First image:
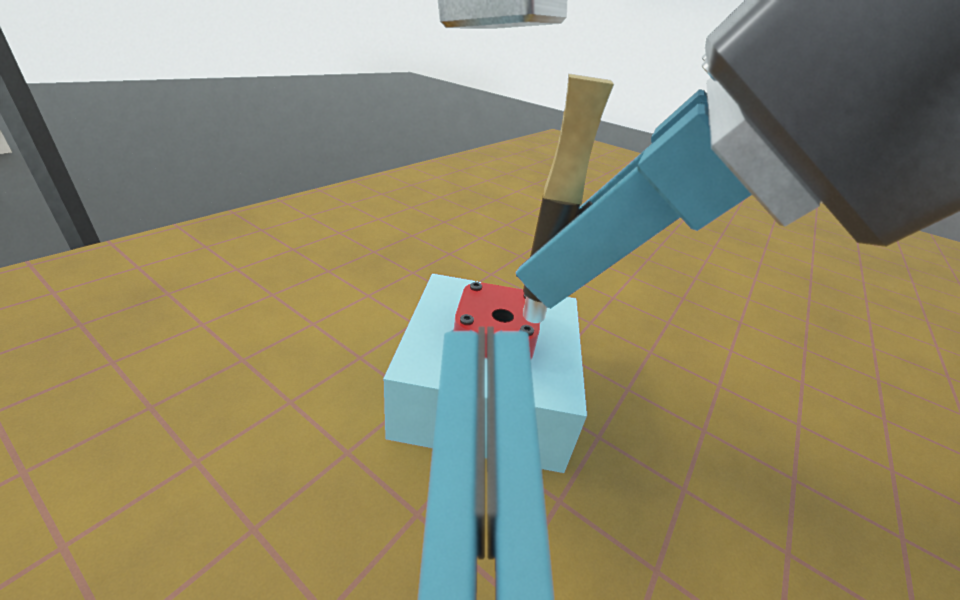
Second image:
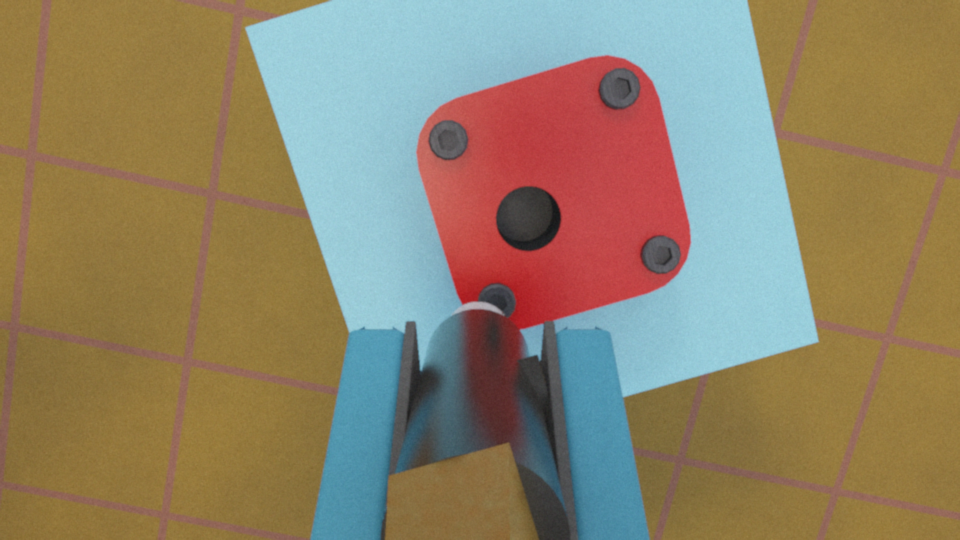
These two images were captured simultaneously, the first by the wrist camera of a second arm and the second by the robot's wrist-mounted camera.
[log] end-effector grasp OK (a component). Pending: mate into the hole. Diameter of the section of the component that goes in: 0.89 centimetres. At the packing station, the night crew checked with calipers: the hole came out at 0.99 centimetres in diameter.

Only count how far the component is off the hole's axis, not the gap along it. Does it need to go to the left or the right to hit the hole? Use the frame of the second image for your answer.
right
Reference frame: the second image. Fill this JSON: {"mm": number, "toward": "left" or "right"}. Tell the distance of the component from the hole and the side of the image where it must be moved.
{"mm": 7.7, "toward": "right"}
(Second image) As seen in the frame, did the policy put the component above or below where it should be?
Below
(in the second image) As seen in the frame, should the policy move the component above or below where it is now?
Above
